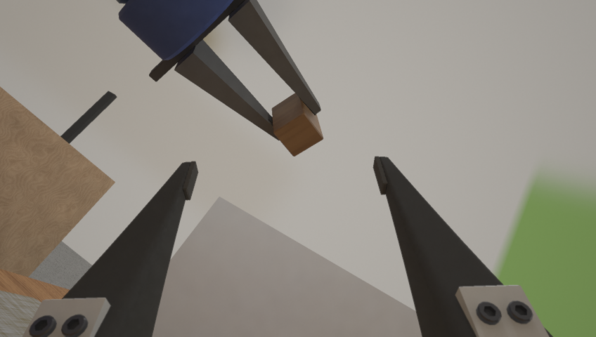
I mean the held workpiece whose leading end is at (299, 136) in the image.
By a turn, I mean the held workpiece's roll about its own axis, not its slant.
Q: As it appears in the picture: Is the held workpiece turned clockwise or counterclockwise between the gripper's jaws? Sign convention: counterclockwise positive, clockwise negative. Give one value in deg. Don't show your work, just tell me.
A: -5
